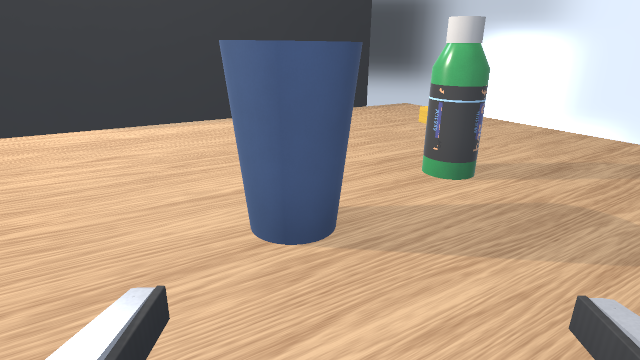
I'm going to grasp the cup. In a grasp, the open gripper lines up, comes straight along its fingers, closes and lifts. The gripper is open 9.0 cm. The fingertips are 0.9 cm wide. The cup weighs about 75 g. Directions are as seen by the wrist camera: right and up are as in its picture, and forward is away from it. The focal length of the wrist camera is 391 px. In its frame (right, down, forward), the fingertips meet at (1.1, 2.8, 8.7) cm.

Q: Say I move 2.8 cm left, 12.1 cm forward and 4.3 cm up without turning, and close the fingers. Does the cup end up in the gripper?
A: No
